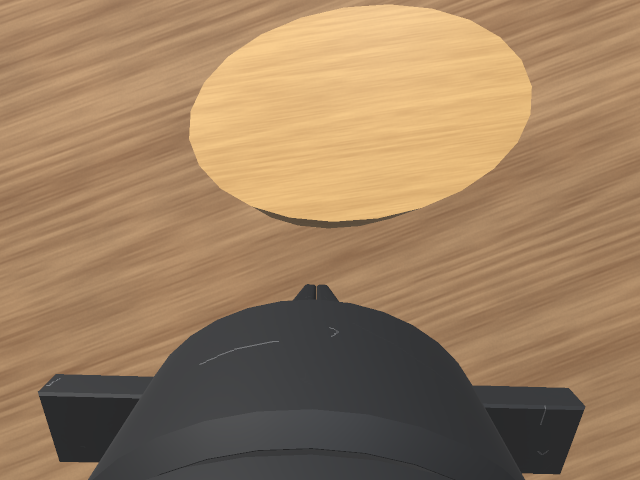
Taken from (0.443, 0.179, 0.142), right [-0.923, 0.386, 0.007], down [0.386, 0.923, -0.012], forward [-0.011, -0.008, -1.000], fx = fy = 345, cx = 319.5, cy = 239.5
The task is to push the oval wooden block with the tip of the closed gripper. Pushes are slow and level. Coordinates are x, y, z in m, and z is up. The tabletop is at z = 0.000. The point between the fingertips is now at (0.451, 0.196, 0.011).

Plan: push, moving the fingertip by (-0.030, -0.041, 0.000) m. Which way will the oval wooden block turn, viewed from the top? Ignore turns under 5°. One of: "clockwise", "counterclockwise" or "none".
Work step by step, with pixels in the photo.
The push goes from (316, 291) to (346, 161).
In the photo, it goes mostly up.
The center of mass is at (353, 135). Projected to the push's height, it's at (350, 144).
The push's line passes through the center of mass.
Pushing up, through the center of mass, slides it with almost no turn.
Answer: none

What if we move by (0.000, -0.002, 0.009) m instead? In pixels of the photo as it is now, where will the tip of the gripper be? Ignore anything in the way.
(313, 290)

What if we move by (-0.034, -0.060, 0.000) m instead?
(339, 112)
